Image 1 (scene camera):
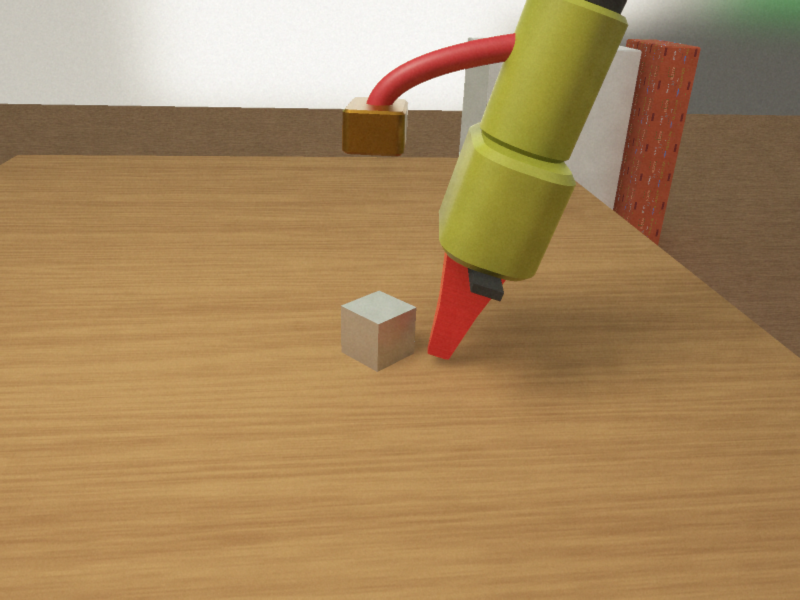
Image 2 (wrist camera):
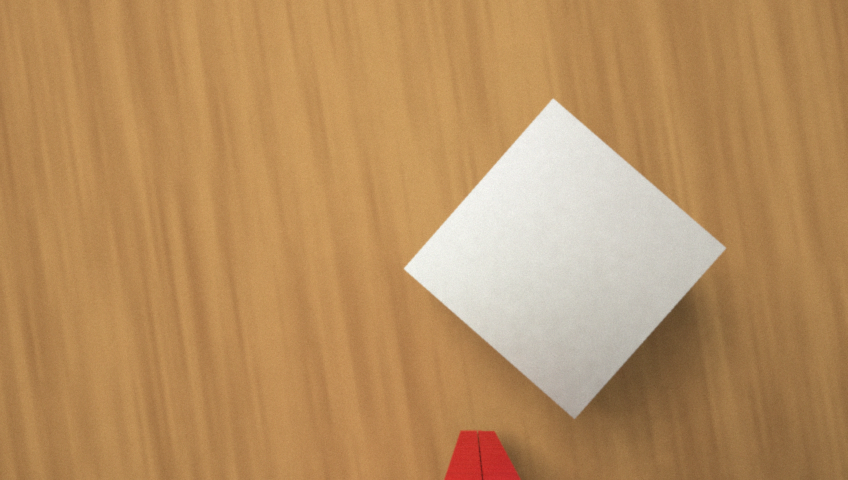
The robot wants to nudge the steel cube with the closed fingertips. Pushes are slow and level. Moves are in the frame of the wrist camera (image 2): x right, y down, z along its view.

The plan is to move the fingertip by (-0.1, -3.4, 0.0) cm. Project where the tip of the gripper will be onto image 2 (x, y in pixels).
(472, 285)

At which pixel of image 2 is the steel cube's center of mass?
(547, 256)

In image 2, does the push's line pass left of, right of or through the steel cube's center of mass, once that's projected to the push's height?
Left of it

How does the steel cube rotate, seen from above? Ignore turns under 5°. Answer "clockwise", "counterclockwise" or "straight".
clockwise
